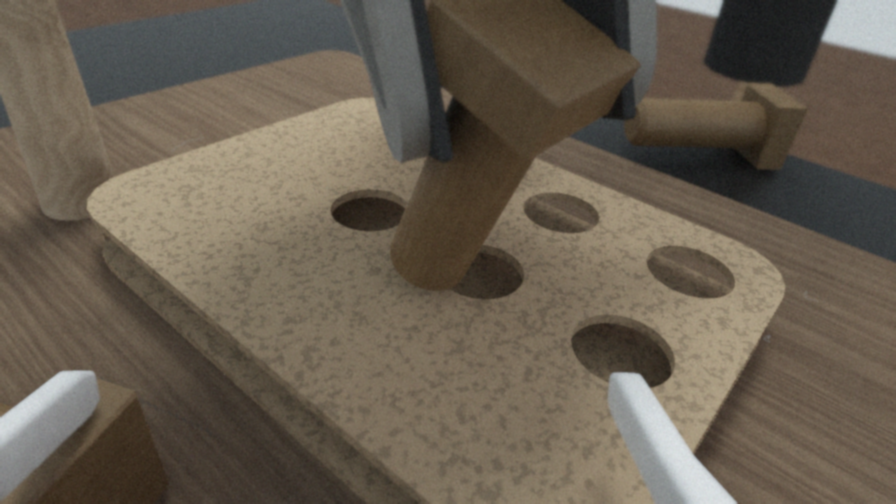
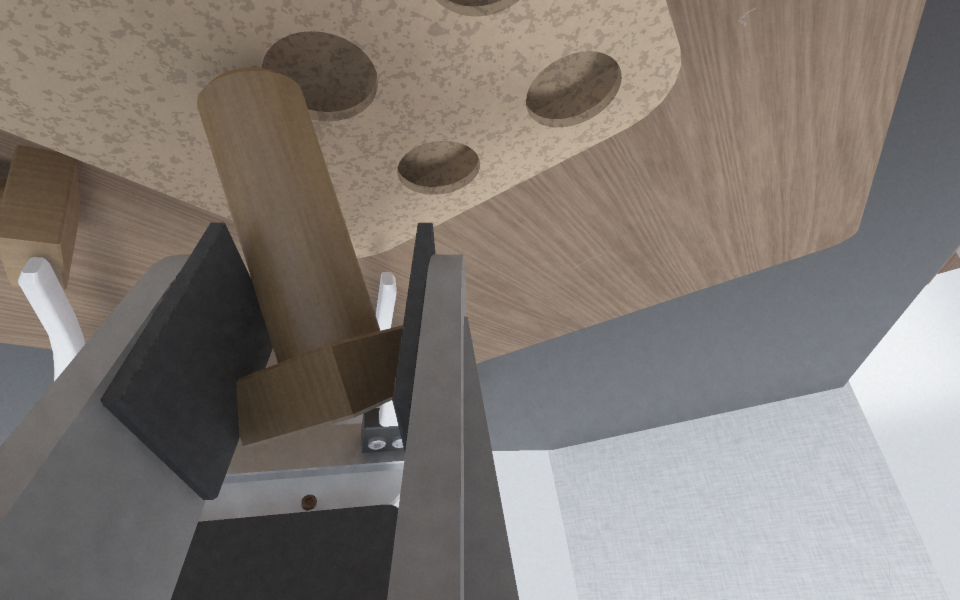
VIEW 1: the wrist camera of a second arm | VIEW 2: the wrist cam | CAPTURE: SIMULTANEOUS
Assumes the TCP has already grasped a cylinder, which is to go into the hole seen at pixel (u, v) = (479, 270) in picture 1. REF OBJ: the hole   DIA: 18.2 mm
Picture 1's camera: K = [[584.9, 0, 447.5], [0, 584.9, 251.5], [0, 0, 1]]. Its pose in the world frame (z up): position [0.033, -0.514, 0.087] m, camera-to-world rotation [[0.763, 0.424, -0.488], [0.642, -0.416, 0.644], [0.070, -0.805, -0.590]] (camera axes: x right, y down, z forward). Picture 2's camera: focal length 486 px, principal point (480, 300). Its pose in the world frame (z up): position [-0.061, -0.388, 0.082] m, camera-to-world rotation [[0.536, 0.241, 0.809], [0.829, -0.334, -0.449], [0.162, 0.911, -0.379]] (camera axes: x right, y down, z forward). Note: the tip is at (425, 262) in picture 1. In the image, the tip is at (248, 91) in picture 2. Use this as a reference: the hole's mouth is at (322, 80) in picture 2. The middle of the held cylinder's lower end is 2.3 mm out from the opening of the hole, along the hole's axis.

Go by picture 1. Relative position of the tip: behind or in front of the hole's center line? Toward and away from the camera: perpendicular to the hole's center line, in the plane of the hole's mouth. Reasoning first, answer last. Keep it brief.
Picture 1: tip at (425, 262), hole at (479, 270)
Picture 2: tip at (248, 91), hole at (322, 80)
Let g be the gap along the axis, d the offset away from picture 1's camera, and s the offset to the right in picture 1
s ≈ -11.0 mm
In picture 1 it looks 0.1 mm out along the axis: 0.79 g + 0.61 d + 0.04 s = 0.1
In picture 2 it looks 2.3 mm out along the axis: 0.68 g - 0.73 d + 0.08 s = 2.3
Solving: g = 2.4 mm, d = -2.2 mm
=> In front

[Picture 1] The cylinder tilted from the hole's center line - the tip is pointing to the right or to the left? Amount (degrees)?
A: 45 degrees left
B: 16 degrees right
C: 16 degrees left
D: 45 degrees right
C

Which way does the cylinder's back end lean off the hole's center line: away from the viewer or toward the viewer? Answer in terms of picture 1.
Toward
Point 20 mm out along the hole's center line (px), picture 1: (491, 184)
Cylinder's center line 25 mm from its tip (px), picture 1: (469, 175)
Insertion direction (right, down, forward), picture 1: [-0.07, 0.80, 0.59]
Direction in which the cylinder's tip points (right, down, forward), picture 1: [-0.32, 0.59, 0.74]
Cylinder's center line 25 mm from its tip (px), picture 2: (296, 238)
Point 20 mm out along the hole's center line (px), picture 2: (327, 180)
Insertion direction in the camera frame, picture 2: [-0.16, -0.91, 0.38]
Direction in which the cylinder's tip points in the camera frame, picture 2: [-0.32, -0.94, 0.06]
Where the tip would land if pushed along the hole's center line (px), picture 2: (249, 80)
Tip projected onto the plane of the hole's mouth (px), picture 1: (425, 271)
